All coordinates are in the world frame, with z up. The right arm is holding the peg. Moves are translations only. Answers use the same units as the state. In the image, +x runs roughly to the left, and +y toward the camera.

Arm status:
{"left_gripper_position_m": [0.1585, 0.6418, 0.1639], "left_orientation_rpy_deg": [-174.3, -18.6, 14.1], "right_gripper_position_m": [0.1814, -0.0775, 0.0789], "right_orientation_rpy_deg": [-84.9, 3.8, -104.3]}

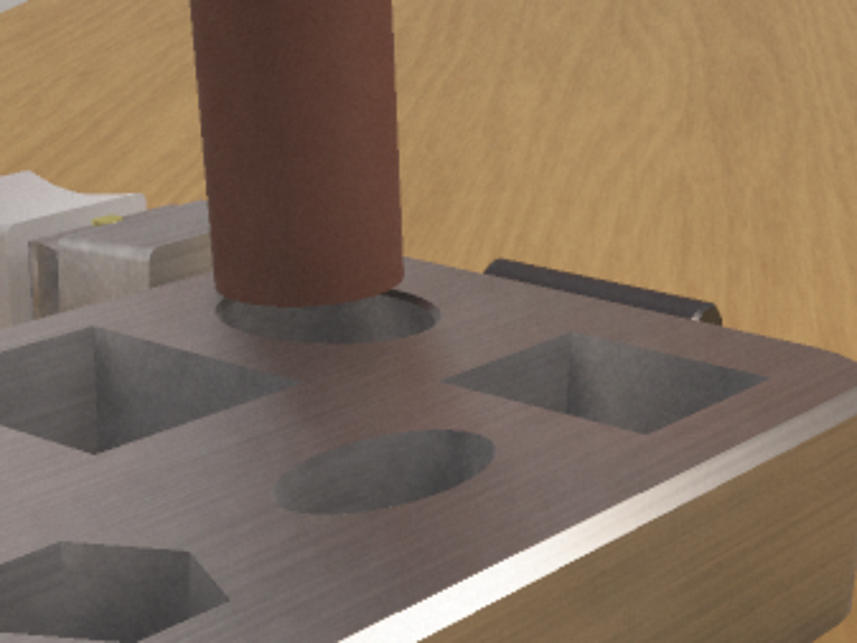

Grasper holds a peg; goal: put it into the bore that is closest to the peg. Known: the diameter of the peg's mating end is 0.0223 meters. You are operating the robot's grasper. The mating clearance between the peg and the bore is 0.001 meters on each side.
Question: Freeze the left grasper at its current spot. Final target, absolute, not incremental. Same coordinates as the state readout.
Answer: [0.1585, 0.6418, 0.1639]
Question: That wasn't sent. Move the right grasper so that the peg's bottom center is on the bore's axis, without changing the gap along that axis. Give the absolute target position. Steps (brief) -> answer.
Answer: Now at [0.1814, -0.0775, 0.0789]
Move by [-0.0018, 0.0099, 0.0000]
x: 0.1814 - 0.0018 = 0.1796
y: -0.0775 + 0.0099 = -0.0676
z: 0.0789 + 0.0000 = 0.0789
=> [0.1796, -0.0676, 0.0789]
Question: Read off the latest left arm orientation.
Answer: [-174.3, -18.6, 14.1]
